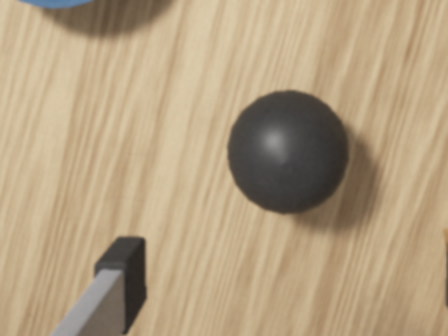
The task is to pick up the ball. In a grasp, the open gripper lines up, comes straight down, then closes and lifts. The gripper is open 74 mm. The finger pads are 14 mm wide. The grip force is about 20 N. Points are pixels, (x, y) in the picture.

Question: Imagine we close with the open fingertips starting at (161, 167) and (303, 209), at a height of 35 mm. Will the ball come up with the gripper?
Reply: No.
